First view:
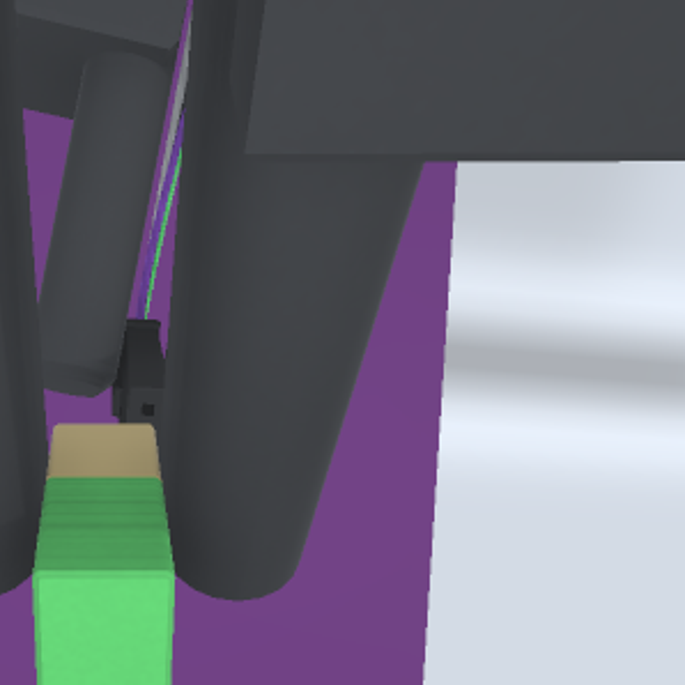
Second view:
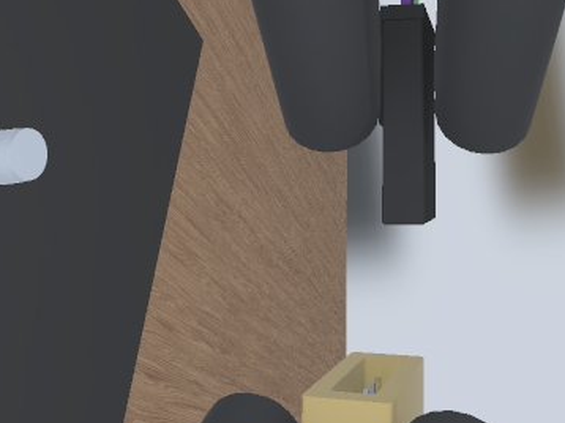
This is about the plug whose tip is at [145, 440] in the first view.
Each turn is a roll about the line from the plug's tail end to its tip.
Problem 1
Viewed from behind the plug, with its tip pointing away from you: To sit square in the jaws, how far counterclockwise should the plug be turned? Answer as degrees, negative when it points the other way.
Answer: +8
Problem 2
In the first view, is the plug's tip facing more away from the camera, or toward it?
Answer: Toward
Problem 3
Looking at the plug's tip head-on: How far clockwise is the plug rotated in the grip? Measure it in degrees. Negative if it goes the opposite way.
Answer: -8
